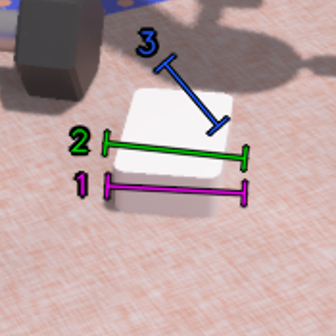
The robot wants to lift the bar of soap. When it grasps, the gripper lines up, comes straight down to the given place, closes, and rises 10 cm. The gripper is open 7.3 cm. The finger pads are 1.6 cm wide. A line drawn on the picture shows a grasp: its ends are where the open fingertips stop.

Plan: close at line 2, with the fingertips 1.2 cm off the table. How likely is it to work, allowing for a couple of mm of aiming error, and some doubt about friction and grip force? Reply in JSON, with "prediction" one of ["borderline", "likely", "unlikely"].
{"prediction": "likely"}
